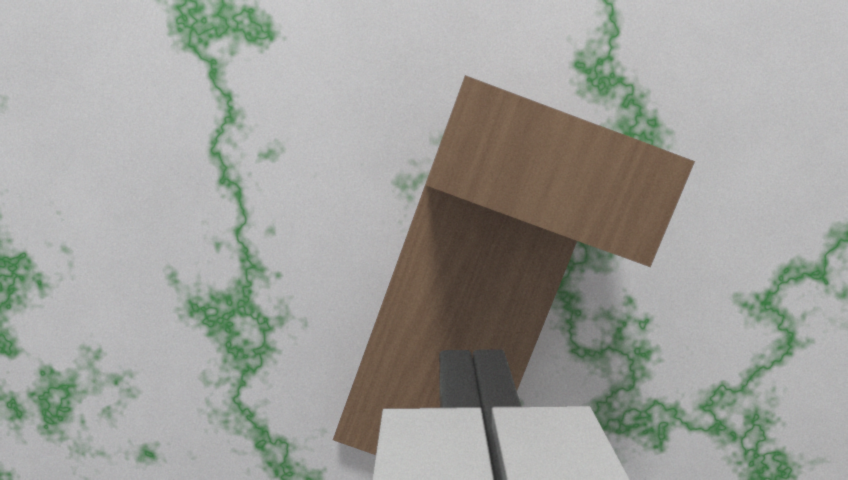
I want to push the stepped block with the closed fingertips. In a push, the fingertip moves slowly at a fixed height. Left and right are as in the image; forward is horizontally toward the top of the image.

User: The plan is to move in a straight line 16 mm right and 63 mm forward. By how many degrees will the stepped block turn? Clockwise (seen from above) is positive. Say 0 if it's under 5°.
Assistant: 0

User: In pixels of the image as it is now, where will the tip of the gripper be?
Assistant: (540, 130)
